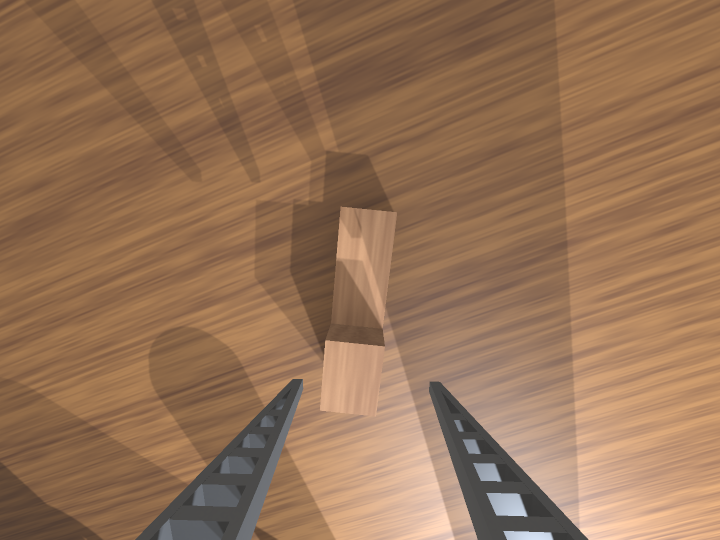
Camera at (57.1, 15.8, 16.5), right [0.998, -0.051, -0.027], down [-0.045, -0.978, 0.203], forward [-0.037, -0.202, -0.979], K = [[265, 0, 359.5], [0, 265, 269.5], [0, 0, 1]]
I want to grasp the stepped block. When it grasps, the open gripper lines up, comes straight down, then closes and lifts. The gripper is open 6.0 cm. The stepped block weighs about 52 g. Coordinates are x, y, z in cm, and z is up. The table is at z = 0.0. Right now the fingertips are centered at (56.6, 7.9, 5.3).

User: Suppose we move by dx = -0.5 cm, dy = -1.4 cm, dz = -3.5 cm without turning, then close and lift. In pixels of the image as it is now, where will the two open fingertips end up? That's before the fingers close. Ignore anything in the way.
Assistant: (310, 369) and (407, 370)

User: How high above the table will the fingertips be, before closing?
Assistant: 1.8 cm

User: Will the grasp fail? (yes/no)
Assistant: no

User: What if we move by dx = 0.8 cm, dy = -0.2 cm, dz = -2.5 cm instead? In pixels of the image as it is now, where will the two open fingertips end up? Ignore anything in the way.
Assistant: (327, 358) and (432, 360)

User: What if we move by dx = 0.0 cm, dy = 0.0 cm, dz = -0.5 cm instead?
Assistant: (305, 377) and (426, 379)
